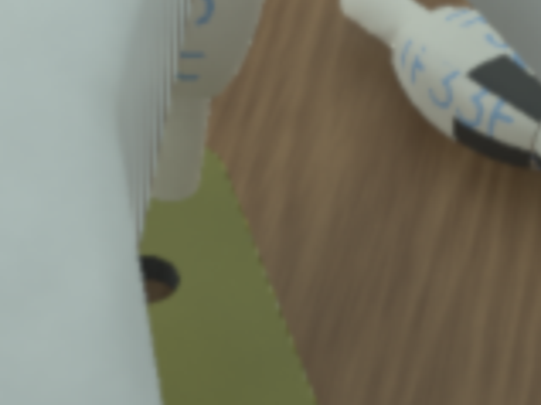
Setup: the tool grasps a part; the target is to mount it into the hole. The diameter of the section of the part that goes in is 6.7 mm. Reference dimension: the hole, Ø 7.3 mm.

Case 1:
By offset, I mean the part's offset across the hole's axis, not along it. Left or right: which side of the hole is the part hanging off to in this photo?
right

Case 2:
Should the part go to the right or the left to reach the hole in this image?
The left

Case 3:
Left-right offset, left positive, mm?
-2.4 mm

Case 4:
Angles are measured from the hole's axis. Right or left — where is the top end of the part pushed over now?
It is pushed over to the right.
